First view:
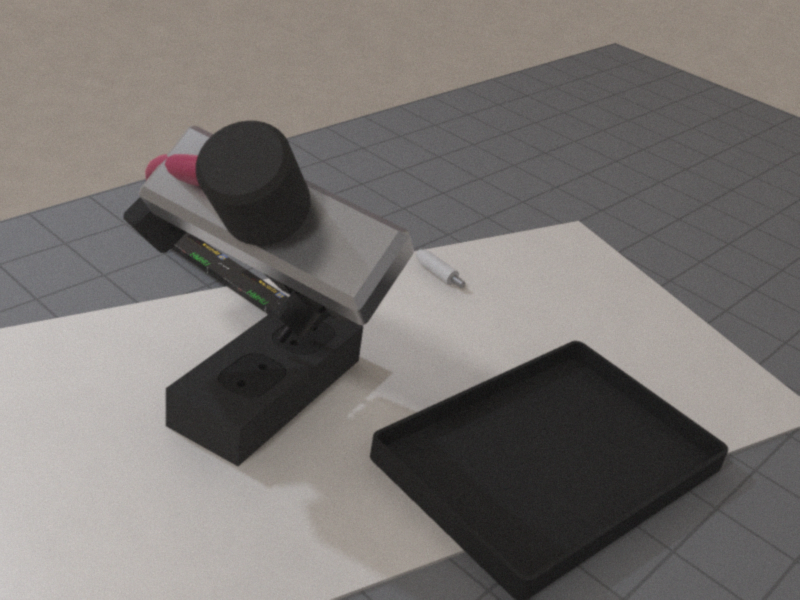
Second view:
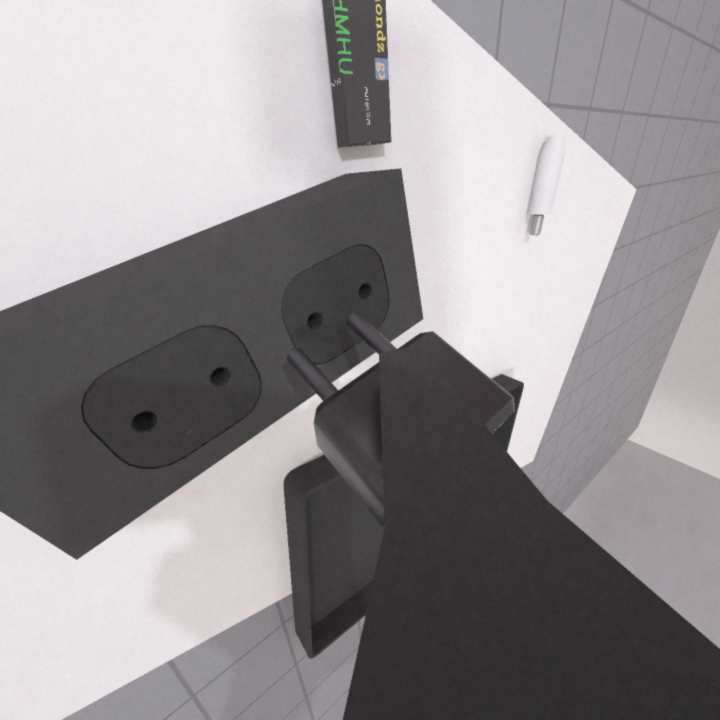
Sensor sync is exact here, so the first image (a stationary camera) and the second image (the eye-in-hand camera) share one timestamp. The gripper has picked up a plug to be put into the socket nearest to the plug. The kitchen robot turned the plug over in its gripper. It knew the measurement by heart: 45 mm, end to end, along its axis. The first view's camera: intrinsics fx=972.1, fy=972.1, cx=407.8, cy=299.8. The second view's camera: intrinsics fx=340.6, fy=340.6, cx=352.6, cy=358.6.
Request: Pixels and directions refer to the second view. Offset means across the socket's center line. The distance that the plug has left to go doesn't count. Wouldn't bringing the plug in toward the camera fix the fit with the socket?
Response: No
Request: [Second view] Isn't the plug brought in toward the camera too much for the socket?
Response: Yes
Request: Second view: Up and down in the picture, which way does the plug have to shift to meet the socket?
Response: Up
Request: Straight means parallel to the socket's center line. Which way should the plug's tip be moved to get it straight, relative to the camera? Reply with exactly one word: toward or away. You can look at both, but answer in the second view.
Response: away
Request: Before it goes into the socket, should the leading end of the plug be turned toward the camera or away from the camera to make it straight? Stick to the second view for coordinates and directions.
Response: away
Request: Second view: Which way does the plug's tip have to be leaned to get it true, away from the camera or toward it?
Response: Away
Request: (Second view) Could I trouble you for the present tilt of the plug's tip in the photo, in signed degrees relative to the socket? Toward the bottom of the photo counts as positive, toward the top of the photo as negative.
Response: -17°
